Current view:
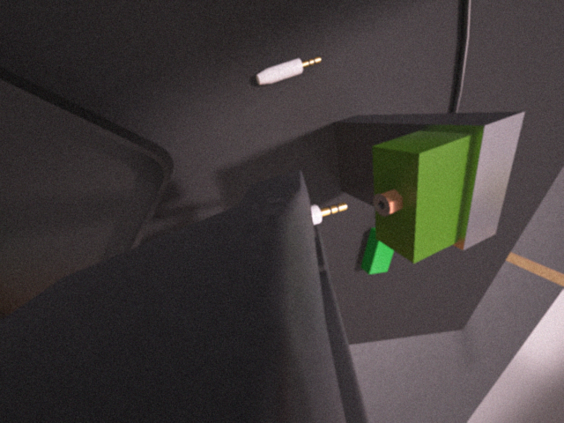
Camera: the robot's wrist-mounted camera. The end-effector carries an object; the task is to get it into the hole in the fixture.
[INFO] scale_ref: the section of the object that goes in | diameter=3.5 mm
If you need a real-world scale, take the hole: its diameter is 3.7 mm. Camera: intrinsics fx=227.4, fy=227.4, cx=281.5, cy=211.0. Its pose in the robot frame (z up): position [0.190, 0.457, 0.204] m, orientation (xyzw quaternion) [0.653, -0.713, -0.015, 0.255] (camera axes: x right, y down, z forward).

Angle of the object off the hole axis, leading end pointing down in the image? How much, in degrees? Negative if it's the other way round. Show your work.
Leading end at (345, 205)
10 mm back along its center line: (325, 211)
If it were straight, that would be at (324, 213)
The difference has a component of 1.9 px up in the image
At about 2.41 px/mm, that's 1.9 / 2.41 = 0.8 mm
Its back end leans asin(0.8 / 10) = 5° that way, so its leading end points down in the image
So: 5
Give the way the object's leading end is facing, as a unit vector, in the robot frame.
[0.09, -0.99, -0.04]
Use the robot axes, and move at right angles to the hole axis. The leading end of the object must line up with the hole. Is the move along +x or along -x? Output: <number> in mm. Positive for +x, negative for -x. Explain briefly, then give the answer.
Move down in the image ≈ 5.2 mm, along [-0.82, -0.18, 0.55]
Move farther from the camera ≈ -7.6 mm, along [-0.53, -0.12, -0.84]
x: 5.2 × -0.82 + -7.6 × -0.53 = -0.2 mm
So: -0.2
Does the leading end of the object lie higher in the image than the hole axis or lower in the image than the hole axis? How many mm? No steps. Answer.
higher, 5.2 mm
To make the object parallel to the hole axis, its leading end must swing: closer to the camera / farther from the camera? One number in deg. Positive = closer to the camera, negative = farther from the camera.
6
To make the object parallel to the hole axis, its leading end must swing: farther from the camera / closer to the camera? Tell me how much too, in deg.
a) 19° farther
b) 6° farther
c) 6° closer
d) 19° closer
c
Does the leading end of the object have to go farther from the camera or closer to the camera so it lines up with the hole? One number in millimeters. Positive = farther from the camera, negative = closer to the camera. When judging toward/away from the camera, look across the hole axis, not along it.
-7.6
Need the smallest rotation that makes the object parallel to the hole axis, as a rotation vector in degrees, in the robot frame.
[-2, -1, 7]
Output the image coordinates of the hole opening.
(381, 205)
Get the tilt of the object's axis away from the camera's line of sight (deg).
56°
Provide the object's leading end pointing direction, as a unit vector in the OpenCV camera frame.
[0.92, -0.24, 0.31]
